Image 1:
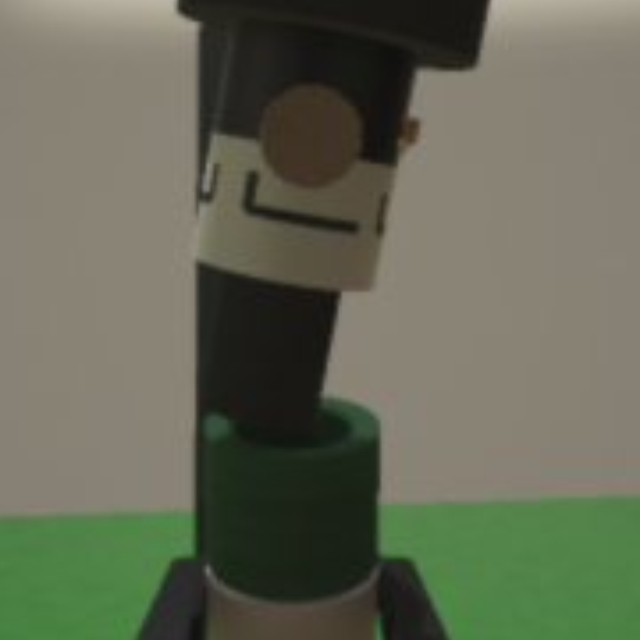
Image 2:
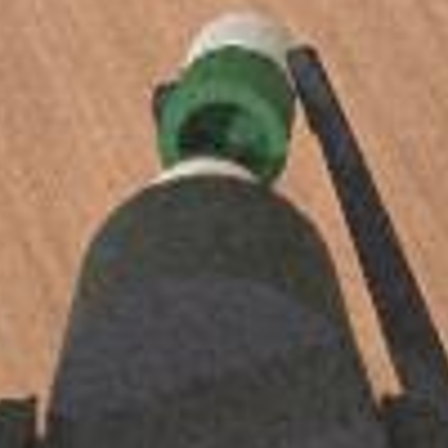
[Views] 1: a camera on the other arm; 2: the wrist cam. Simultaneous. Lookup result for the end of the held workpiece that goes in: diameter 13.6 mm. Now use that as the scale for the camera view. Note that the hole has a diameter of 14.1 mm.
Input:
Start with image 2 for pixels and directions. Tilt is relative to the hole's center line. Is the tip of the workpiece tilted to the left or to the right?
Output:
The tip is tilted to the left.

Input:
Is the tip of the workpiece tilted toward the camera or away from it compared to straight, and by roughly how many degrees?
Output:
Away from the camera, 10.6°

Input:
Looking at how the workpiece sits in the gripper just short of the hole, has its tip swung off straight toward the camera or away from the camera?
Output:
Its tip has swung 10.6° away from the camera.

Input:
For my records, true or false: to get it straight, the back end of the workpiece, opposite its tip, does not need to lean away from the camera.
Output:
False

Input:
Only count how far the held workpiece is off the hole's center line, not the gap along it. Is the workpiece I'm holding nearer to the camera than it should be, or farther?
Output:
It's farther than it should be.
